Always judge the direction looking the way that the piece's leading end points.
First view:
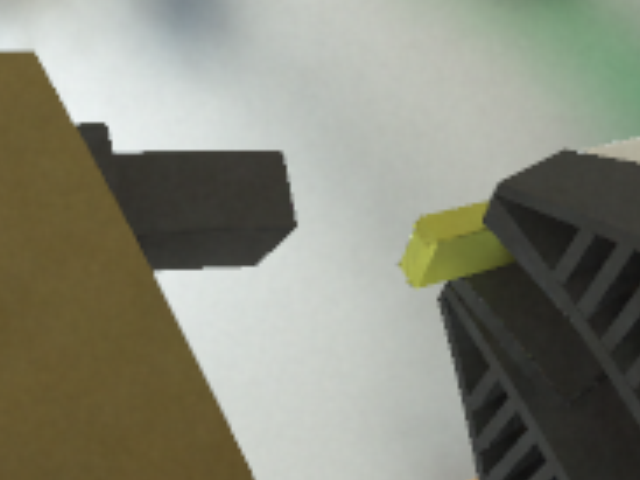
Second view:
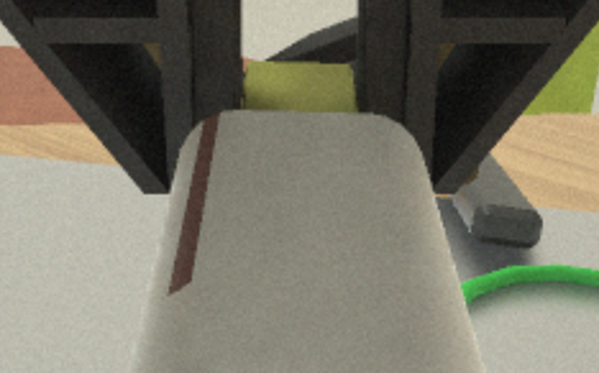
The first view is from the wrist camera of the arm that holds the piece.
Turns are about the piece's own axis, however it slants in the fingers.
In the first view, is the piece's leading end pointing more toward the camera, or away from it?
Away

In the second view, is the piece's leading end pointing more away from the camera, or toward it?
Toward

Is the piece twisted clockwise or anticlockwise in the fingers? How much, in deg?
Clockwise, 18 degrees
